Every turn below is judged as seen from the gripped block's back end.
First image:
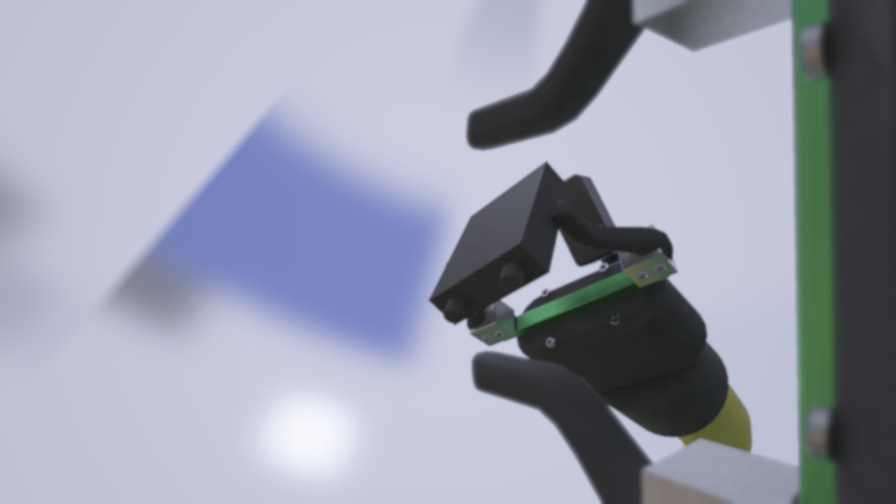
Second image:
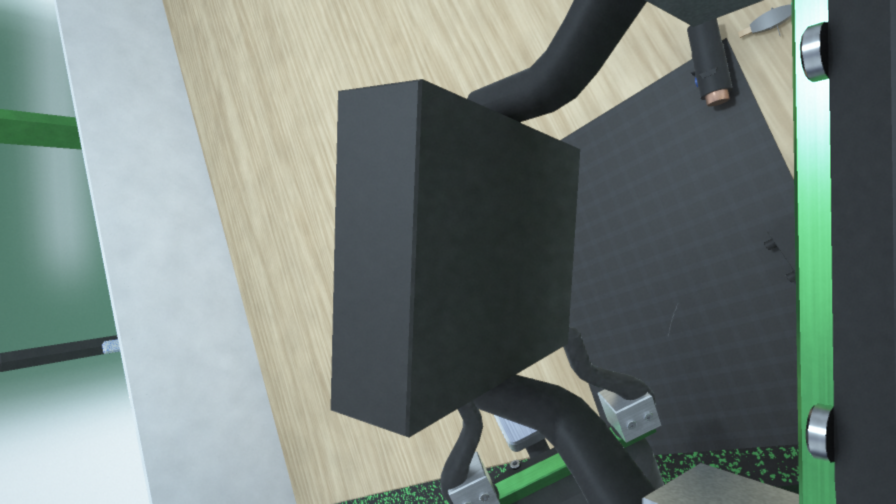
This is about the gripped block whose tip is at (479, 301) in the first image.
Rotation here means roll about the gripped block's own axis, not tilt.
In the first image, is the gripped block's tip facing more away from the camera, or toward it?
toward

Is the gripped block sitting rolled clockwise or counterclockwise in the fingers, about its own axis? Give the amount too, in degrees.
clockwise, 5°

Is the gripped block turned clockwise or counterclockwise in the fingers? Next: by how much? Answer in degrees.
clockwise, 5°
